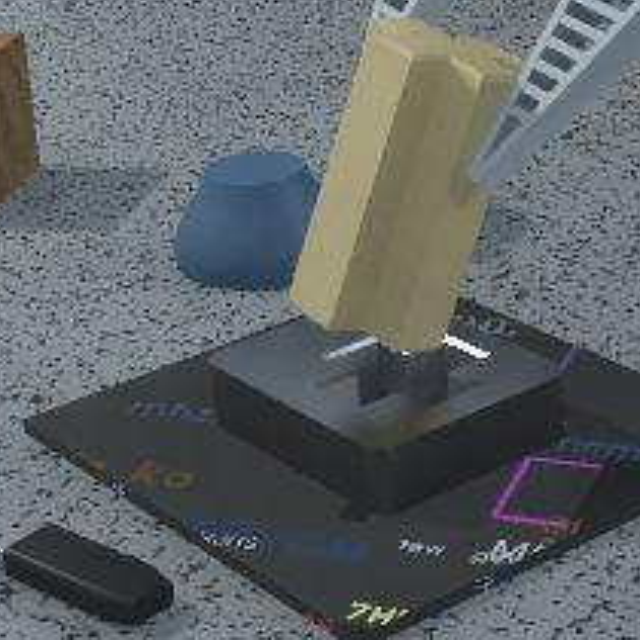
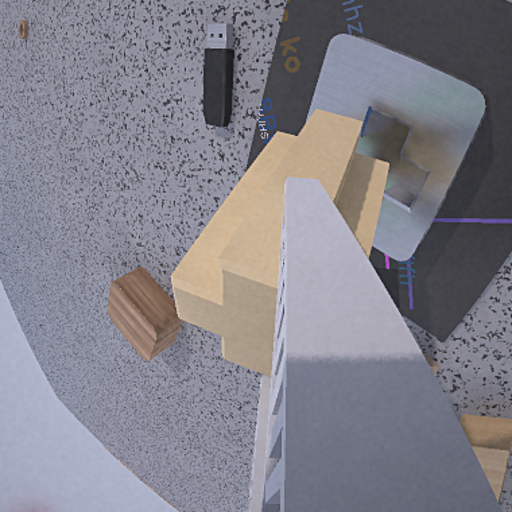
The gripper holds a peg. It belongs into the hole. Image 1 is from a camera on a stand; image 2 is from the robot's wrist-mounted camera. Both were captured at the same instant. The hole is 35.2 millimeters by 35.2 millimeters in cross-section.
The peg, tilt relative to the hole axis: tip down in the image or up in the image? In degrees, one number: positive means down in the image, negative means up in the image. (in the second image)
-21
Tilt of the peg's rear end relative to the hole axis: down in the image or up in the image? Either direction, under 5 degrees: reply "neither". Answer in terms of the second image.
down
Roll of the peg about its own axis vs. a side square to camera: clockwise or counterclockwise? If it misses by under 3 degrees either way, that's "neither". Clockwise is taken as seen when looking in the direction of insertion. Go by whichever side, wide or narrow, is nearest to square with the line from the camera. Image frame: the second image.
counterclockwise
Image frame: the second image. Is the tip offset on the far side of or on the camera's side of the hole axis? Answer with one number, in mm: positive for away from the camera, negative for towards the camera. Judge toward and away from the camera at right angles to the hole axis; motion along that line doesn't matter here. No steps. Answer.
5.1
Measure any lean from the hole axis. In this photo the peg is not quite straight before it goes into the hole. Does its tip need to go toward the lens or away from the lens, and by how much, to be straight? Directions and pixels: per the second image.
Toward the lens, 3°
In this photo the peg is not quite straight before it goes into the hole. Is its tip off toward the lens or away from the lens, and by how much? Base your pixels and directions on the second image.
Away from the lens, 3°
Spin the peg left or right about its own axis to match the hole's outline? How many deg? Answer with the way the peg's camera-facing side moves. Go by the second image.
right, 3 degrees
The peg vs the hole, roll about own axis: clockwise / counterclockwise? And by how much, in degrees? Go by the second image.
counterclockwise, 3 degrees
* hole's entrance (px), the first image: (401, 369)
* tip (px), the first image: (364, 316)
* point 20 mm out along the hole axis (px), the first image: (394, 285)
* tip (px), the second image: (329, 163)
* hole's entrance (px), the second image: (371, 165)
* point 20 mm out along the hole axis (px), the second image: (346, 180)
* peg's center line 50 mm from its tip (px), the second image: (274, 281)
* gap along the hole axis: 15.4 mm
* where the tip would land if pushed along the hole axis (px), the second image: (350, 153)
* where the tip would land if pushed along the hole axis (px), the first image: (370, 381)
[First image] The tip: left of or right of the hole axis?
left
